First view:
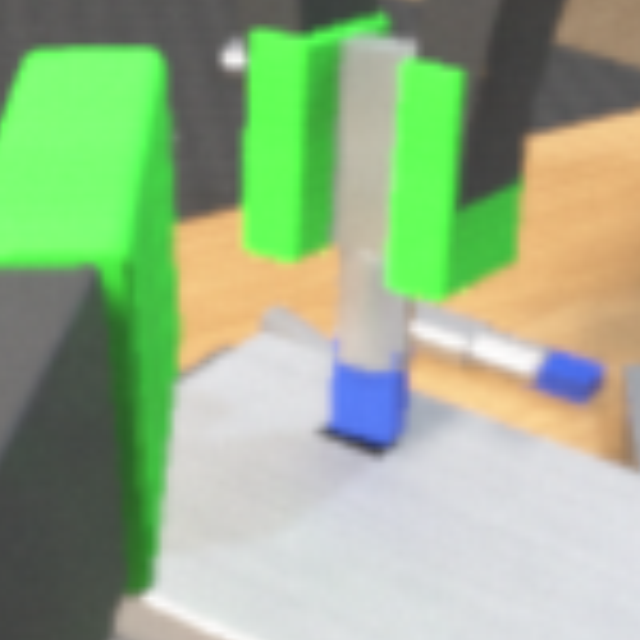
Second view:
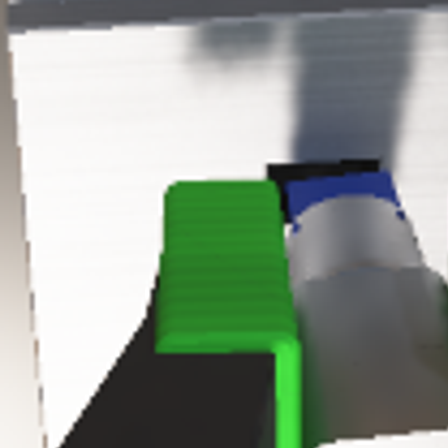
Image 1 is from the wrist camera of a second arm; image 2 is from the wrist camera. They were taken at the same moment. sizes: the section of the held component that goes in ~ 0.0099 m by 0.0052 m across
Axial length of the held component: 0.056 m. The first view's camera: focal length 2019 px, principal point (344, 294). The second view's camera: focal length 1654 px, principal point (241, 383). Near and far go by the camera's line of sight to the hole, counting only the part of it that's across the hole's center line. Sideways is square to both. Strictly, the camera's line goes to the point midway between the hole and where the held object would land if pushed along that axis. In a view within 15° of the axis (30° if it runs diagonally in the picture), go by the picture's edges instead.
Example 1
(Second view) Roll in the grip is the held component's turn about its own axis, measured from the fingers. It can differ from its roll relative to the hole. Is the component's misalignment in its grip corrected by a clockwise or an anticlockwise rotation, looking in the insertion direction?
Clockwise
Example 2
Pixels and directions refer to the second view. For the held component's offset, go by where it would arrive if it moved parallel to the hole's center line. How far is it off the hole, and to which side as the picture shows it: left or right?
1.3 mm to the right
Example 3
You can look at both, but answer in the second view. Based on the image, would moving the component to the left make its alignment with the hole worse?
No
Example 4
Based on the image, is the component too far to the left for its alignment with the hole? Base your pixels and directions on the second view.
No
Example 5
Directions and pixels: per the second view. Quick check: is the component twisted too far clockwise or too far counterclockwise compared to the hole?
counterclockwise
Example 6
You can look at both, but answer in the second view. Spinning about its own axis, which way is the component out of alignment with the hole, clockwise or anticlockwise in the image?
It's out anticlockwise.
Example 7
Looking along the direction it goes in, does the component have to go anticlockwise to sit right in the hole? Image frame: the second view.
No
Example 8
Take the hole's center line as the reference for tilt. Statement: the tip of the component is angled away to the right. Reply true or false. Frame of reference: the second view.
true
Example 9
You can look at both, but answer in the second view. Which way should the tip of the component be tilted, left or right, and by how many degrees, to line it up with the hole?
Left, 2.7 degrees
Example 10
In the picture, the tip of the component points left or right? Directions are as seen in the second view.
right
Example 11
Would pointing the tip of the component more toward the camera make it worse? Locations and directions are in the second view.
No
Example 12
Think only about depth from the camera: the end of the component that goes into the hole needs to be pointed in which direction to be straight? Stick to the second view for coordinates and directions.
Toward the camera
